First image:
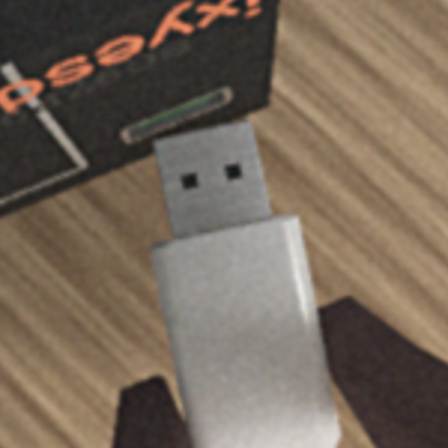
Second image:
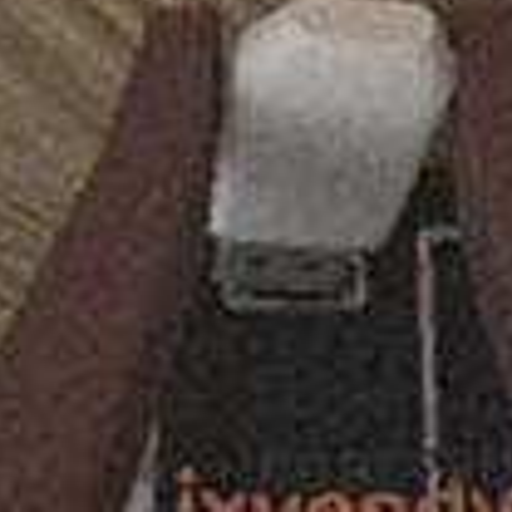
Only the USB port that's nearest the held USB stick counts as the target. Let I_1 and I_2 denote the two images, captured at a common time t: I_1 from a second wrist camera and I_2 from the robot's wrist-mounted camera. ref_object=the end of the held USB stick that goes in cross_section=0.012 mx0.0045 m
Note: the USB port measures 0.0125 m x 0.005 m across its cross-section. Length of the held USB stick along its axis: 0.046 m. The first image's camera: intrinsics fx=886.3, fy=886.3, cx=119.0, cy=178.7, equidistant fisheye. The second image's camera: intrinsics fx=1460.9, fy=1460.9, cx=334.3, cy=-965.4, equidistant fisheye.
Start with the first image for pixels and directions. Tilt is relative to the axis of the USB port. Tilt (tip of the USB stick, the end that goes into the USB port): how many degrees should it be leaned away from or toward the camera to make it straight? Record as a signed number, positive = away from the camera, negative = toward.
11°
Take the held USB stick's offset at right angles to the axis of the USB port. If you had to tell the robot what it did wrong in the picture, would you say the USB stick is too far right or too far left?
I'd say it's too far right.
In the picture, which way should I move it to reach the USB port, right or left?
left
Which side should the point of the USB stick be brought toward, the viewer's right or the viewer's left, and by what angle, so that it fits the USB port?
The viewer's left, 11°
